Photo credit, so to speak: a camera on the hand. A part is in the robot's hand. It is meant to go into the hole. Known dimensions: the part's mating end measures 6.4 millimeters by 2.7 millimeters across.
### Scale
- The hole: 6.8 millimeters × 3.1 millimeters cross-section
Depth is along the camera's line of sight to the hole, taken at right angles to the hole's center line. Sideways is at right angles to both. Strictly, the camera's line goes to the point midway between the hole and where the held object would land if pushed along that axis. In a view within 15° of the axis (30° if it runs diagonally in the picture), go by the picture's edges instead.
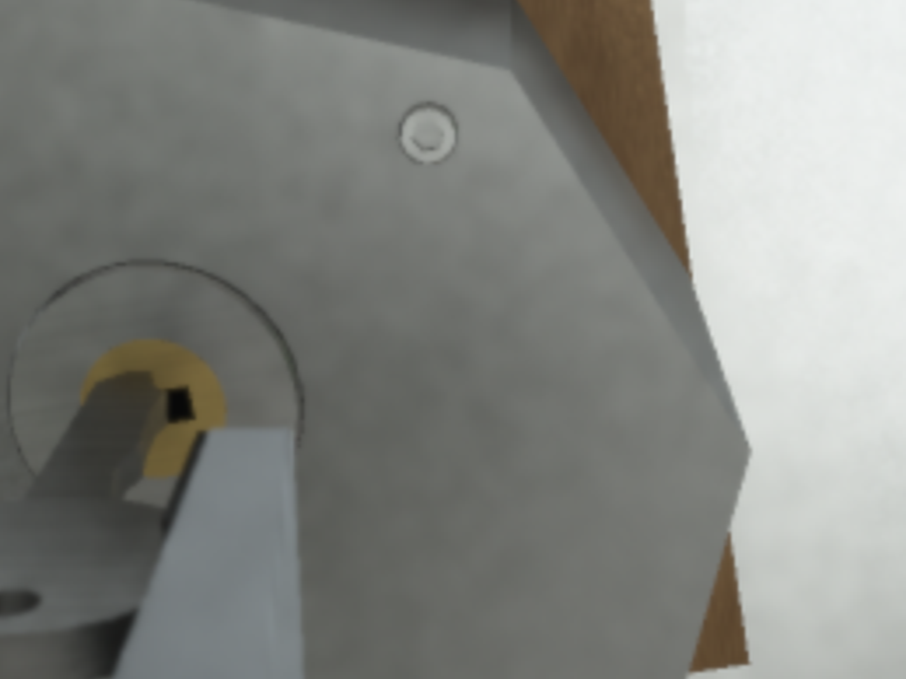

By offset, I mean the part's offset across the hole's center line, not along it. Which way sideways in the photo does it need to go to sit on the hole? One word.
right
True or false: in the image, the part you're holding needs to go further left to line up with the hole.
False
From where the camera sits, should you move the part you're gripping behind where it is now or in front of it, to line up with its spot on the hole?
Behind
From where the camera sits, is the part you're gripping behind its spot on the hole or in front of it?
In front
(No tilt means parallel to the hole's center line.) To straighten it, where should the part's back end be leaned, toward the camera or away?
It should be leaned away from the camera.
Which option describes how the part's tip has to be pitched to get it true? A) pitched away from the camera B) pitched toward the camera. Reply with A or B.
B
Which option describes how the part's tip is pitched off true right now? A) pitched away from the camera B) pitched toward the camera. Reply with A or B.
A
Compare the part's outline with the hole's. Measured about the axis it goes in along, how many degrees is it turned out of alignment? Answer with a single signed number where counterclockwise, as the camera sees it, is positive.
-10 degrees
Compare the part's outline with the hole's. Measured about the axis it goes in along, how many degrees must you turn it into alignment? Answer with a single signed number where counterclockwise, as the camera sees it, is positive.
+10 degrees
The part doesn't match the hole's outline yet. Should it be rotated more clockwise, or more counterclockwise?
It should be rotated more counterclockwise.
